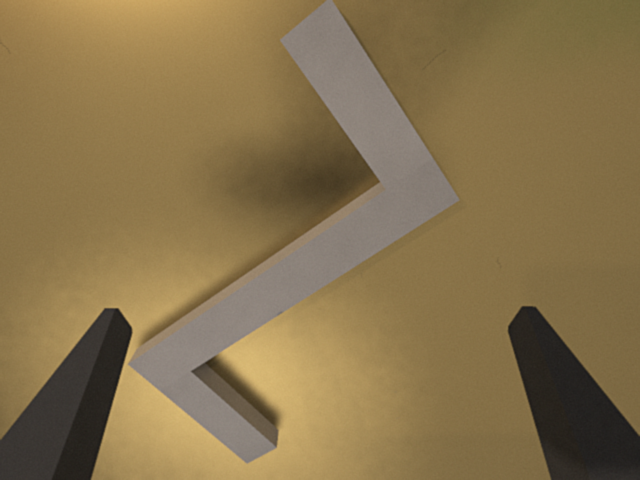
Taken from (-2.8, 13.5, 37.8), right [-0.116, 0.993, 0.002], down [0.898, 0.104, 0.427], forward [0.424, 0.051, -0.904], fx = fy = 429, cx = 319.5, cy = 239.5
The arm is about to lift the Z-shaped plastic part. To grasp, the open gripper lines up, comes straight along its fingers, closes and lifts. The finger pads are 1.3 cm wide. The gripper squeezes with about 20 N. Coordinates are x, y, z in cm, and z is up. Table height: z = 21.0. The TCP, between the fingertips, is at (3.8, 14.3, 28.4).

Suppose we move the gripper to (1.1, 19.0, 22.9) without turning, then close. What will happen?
The fingers miss it, and close on air.
